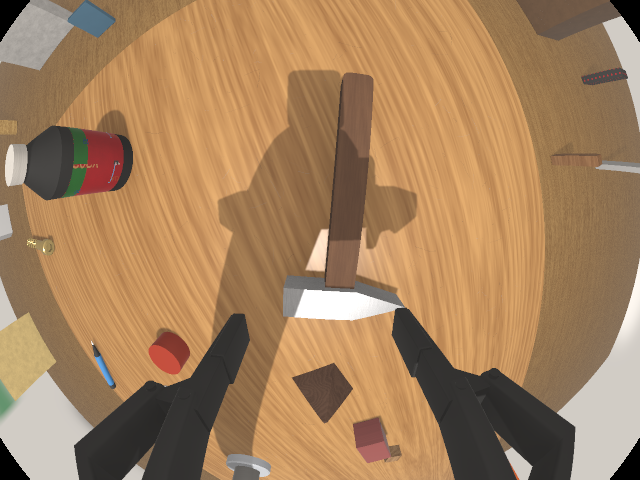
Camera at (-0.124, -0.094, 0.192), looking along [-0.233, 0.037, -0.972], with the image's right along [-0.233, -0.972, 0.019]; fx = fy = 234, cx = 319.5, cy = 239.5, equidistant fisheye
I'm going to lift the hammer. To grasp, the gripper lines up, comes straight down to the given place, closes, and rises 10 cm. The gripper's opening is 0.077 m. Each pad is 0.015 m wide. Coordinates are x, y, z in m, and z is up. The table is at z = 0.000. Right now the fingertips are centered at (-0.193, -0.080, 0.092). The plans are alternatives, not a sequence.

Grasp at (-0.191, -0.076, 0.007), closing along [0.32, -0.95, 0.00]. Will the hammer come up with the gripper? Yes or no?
No

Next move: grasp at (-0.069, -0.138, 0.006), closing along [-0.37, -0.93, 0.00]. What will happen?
It swings in the fingers, since they grip too far from its center of mass.

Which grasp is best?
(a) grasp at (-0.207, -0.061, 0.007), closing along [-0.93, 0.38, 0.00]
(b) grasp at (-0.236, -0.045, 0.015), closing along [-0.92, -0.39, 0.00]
(a)
